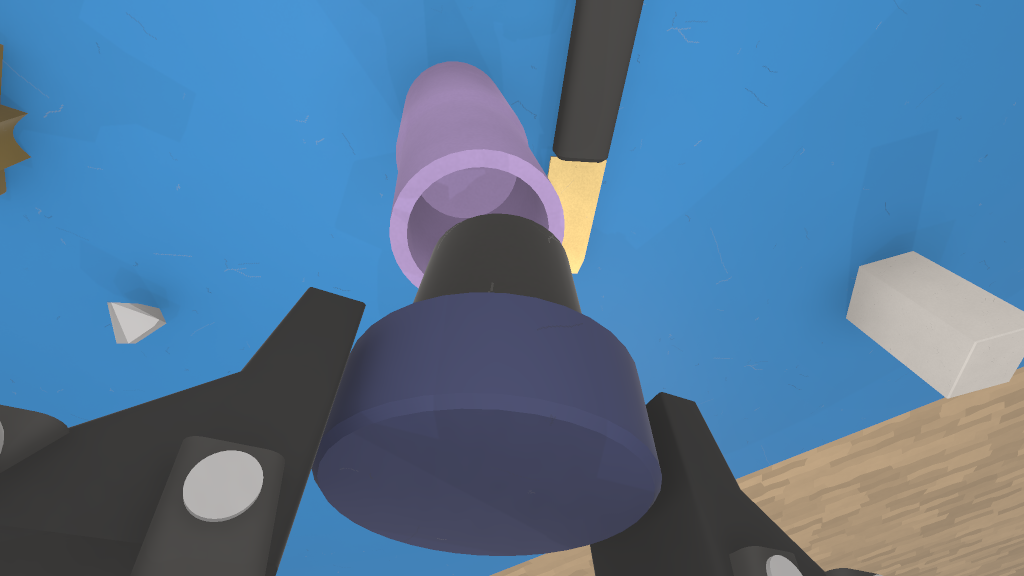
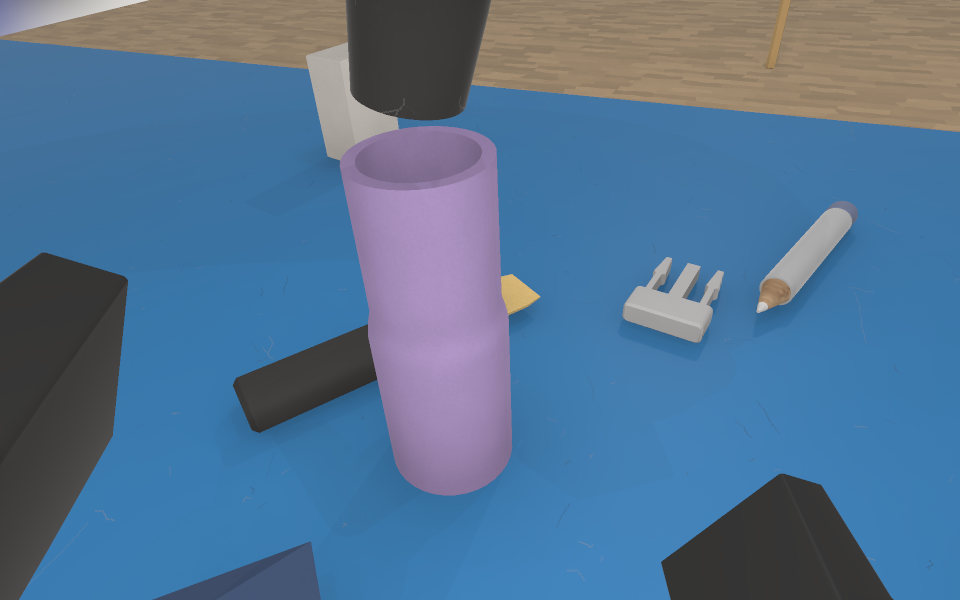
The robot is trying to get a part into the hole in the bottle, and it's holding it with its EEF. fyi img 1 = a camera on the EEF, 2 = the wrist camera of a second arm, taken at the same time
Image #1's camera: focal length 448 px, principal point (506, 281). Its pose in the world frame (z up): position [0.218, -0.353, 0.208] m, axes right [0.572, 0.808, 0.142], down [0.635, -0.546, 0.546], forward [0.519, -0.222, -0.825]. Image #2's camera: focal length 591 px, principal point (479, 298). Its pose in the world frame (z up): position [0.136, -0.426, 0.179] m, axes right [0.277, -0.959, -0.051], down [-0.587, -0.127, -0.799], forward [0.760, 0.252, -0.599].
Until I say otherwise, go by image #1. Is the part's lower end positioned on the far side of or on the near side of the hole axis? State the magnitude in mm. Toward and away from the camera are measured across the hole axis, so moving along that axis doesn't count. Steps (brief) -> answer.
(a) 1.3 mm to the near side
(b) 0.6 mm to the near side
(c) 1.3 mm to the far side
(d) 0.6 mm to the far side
Image #1: leading end at (499, 272), hole at (479, 236)
Image #2: leading end at (409, 95), hole at (418, 154)
Let g be the gap along the axis, d the offset away from image #1's camera, and s the offset to the right in image #1
s ≈ 2.4 mm
In image #1 it looks 7.3 mm out along the axis: 0.47 g + 0.88 d - 0.02 s = 7.3
In image #2 it looks 13.2 mm out along the axis: 0.92 g + 0.25 d + 0.29 s = 13.2
Solving: g = 13.2 mm, d = 1.3 mm
Answer: c

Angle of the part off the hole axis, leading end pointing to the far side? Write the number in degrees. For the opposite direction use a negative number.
-7

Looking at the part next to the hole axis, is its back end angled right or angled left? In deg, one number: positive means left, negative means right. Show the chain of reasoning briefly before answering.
Leading end at (499, 272)
30 mm back along its center line: (491, 412)
If it were straight, that would be at (529, 390)
The difference has a component of 42.1 px left
At about 7.34 px/mm, that's 42.1 / 7.34 = 5.7 mm
Its back end leans asin(5.7 / 30) = 11° that way, so its leading end points right
Answer: +11

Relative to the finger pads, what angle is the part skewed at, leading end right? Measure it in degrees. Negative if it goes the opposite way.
+1
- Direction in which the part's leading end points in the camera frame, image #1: [0.03, -0.67, 0.75]
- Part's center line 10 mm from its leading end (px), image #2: (413, 50)
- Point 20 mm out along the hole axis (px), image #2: (408, 67)
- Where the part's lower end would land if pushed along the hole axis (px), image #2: (415, 150)
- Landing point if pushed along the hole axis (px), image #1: (491, 239)
